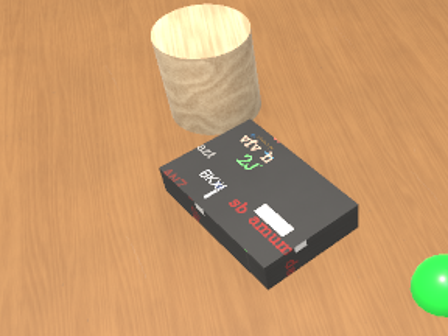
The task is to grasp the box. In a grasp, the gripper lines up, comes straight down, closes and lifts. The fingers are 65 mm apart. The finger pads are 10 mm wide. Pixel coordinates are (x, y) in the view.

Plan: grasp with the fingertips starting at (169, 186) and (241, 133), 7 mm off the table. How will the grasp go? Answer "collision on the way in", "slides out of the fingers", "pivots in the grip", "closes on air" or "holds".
collision on the way in
